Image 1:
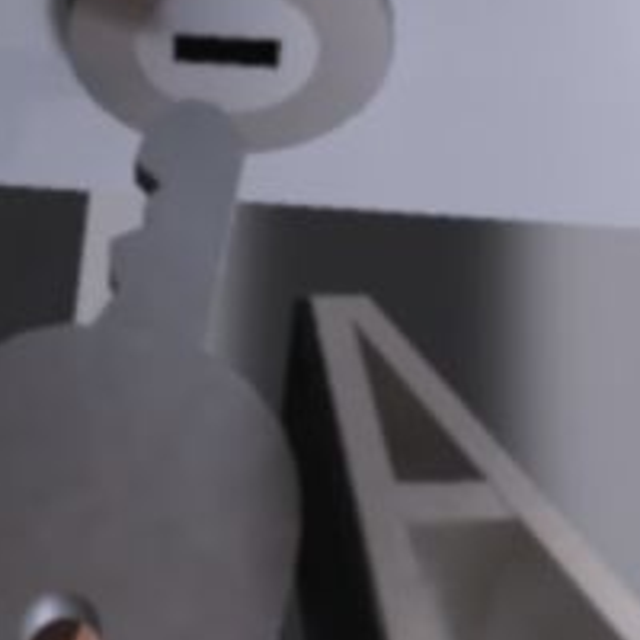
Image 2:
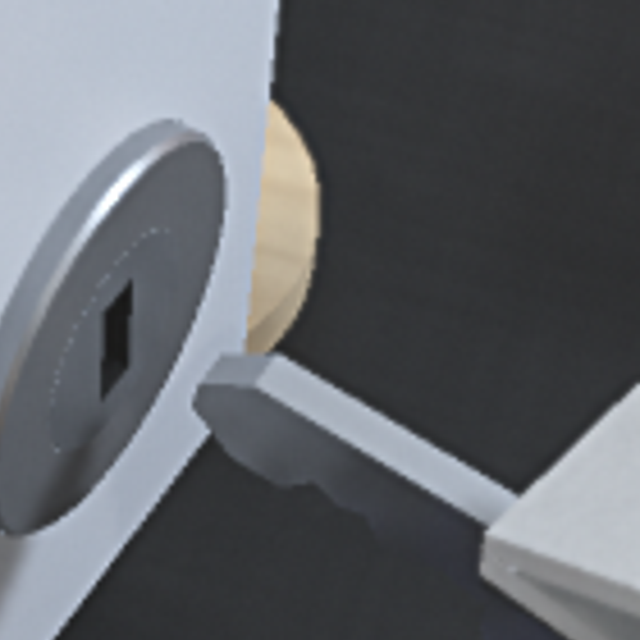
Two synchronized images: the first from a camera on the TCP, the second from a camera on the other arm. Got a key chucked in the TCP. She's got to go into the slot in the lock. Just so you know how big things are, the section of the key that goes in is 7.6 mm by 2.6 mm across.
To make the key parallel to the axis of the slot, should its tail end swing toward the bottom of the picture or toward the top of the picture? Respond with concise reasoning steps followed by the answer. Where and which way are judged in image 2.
Tip at (206,380)
10 mm back along its center line: (359,472)
If it were straight, that would be at (363,459)
The difference has a component of 13.2 px toward the bottom of the picture
At about 18.18 px/mm, that's 13.2 / 18.18 = 0.7 mm
Its tail end leans asin(0.7 / 10) = 4° that way, so its tip points toward the top of the picture
So: Up
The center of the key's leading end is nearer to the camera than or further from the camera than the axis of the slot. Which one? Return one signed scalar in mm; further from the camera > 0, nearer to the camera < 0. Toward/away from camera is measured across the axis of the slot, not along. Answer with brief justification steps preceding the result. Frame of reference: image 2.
Image 2: tip at (206,380), slot at (115,341)
Image 1: tip at (201,113), slot at (226,50)
Let g be the gap along the axis, d the offset away from image 2's camera, and s the offset downward in image 2
s ≈ -0.3 mm
In image 2 it looks 5.5 mm out along the axis: 0.95 g + 0.32 d = 5.5
In image 1 it looks -1.6 mm across the axis (right is positive): -0.83 d - 0.55 s = -1.6
Solving: g = 5.1 mm, d = 2.1 mm
So: 2.1
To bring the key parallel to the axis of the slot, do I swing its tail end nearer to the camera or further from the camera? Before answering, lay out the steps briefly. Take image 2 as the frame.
If it were straight, the key would be seen about 74° from end-on
It's seen about 81° from end-on
Its tail end leans 81 - 74 = 7° further from the camera, so its tip points nearer to the camera
So: Nearer
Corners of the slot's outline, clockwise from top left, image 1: (173,32), (281,39), (278,68), (172,61)
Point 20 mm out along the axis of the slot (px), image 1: (215,275)
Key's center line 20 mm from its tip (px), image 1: (138,353)
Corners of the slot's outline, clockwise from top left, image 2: (132,276), (128,367), (100,403), (101,313)
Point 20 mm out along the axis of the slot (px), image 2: (433,501)
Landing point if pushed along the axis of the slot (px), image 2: (129,341)
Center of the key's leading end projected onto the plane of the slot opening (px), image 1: (204,63)
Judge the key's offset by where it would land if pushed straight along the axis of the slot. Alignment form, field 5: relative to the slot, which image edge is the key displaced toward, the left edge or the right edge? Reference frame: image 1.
Left edge
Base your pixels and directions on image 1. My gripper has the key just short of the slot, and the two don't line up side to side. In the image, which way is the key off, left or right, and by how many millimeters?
Left, 1.6 mm
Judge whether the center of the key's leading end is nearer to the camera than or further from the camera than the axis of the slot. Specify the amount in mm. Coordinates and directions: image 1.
Further, 1.5 mm
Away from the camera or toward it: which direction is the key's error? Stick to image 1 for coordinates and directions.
Away from the camera.
